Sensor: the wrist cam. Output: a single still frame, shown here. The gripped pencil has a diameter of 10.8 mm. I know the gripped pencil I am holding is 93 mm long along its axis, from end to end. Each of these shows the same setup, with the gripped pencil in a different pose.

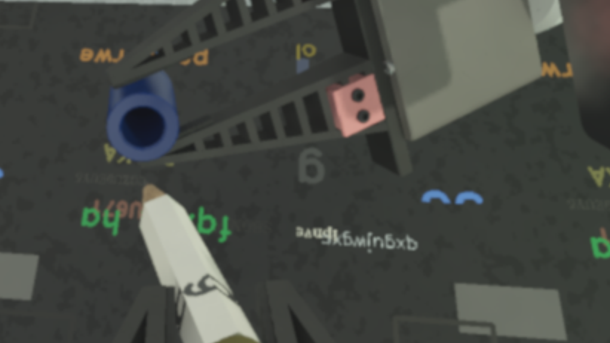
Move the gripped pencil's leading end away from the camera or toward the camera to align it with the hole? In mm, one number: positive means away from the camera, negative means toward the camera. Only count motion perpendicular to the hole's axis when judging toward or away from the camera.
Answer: -4.8
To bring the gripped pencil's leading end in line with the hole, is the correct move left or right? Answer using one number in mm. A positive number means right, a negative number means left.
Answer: -0.4
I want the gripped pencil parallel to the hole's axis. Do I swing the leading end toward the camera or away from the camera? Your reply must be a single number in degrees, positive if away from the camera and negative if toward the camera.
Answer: -6.9

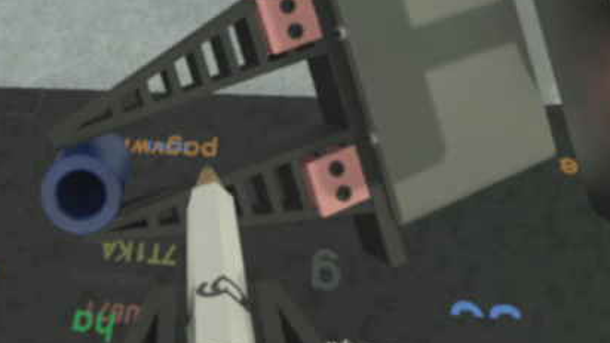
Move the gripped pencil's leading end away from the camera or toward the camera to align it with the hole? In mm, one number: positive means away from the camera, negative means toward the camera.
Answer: 14.6
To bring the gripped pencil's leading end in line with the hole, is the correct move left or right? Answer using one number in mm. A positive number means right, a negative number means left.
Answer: -31.5
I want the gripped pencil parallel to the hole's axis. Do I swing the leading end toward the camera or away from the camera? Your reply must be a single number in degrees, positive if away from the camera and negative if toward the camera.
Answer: 5.6

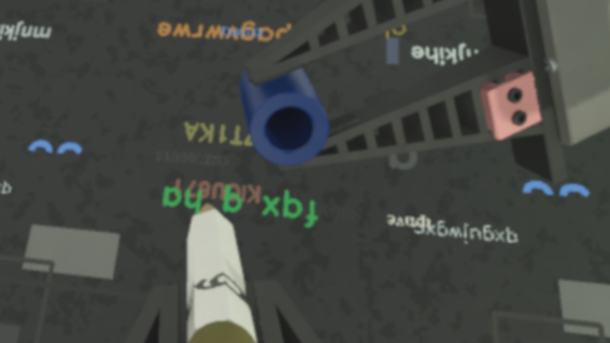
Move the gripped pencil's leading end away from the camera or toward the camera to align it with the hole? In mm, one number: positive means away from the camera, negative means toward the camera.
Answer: -11.7
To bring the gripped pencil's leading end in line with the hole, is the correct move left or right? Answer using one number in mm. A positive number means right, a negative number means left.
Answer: 25.8
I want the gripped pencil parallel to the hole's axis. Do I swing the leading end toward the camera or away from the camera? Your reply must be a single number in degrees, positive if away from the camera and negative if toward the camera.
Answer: -15.6
